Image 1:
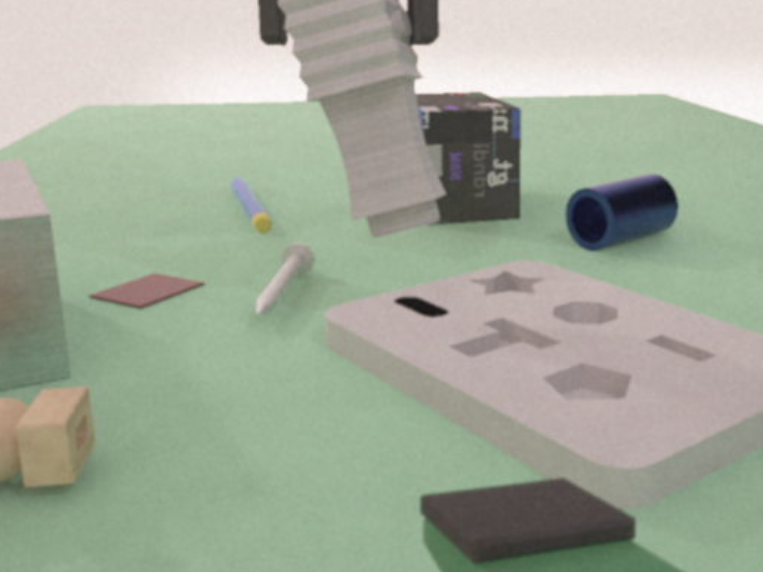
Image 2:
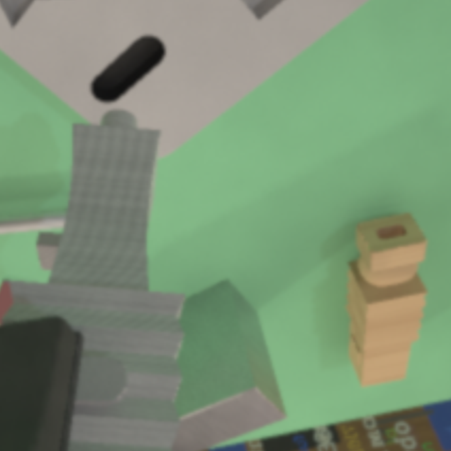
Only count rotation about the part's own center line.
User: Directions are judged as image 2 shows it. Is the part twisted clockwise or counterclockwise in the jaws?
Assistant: clockwise

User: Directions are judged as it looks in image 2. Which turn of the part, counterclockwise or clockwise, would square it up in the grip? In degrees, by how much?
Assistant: counterclockwise, 21°
